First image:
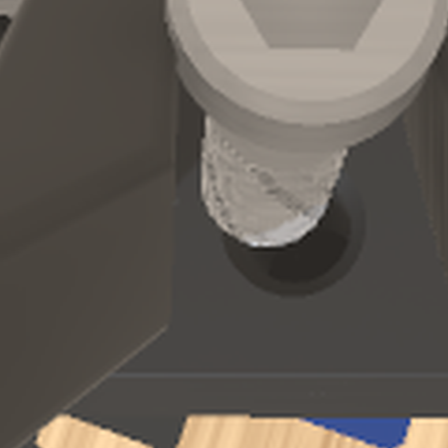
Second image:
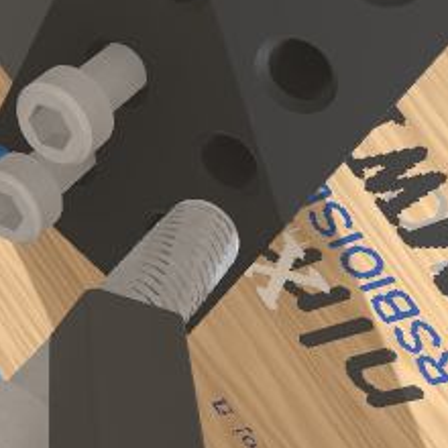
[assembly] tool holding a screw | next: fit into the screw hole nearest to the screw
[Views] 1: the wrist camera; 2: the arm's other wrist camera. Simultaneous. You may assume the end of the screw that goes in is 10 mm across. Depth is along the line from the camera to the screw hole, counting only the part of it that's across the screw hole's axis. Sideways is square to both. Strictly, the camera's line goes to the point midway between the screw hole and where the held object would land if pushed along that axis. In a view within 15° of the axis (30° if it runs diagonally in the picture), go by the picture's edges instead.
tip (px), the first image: [265, 183]
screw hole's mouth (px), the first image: [293, 222]
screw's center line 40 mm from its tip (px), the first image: [298, 31]
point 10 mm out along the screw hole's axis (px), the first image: [283, 200]
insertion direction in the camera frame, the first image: [0.15, 0.40, 0.90]
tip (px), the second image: [203, 233]
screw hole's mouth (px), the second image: [295, 74]
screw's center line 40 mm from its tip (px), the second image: [28, 436]
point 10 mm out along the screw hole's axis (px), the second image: [268, 103]
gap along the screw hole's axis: 39.9 mm
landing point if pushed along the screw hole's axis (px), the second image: [327, 89]
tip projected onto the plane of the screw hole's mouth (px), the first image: [309, 277]
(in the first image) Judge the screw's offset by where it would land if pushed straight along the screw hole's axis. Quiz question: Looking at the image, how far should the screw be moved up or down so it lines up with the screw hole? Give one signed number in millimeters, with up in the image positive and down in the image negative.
+5.2 mm
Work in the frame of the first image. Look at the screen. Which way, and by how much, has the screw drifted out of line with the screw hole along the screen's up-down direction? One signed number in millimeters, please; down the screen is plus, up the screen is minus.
+5.2 mm
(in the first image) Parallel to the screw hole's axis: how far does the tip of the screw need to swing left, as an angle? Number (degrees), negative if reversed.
-9
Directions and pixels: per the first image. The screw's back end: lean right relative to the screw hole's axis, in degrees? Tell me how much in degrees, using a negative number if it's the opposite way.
9
